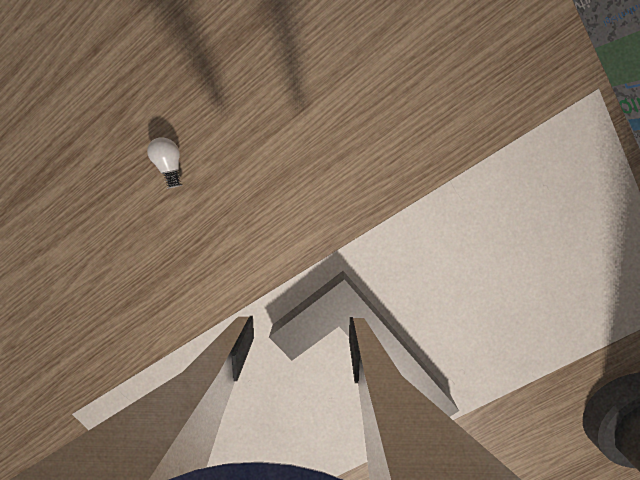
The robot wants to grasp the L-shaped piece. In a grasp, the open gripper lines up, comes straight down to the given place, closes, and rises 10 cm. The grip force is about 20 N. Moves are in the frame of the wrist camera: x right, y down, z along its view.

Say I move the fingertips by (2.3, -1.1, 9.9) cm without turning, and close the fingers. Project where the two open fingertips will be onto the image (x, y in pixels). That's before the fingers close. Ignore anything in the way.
(309, 278) and (366, 279)

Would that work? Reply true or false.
false

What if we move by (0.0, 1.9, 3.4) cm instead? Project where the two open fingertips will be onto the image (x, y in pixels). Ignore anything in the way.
(266, 343) and (344, 345)

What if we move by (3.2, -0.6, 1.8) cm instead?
(322, 306) and (407, 308)
